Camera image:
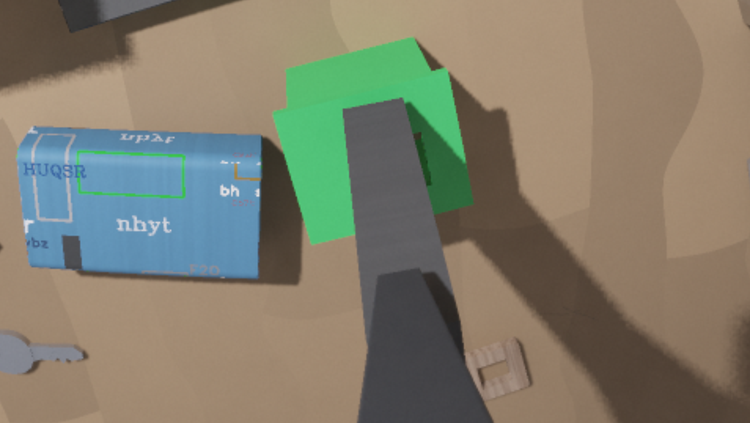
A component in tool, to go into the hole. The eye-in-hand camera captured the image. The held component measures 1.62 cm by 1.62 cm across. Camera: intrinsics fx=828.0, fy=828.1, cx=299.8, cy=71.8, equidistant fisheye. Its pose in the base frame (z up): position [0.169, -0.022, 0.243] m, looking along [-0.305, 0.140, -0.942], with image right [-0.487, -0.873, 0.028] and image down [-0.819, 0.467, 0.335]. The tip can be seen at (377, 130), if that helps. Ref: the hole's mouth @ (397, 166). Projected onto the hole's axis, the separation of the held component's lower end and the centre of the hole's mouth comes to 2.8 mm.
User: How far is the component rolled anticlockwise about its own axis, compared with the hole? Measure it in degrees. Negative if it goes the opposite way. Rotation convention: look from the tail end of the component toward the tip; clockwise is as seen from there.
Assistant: -2.5

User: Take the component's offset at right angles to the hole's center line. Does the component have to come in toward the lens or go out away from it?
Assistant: out

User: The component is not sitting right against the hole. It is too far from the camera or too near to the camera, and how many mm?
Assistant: Too near to the camera, by 13 mm.

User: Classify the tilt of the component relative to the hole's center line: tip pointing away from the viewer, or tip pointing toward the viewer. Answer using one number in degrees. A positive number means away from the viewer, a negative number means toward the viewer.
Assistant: -2.8

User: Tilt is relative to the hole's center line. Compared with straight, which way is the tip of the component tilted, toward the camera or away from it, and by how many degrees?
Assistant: Toward the camera, 2.8°

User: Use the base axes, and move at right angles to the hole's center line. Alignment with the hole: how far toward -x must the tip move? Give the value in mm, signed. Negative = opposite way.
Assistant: 14

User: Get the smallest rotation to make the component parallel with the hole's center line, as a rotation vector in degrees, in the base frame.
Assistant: [3, 2, 0]

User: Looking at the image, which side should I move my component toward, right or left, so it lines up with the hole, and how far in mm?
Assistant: Right, 2 mm

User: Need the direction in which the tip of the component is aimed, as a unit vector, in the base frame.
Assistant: [0.04, -0.05, -1.00]
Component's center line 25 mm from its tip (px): (386, 177)
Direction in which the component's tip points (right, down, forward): [0.00, -0.39, 0.92]
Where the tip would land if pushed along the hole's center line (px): (376, 125)
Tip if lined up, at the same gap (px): (398, 170)
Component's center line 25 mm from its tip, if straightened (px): (389, 172)
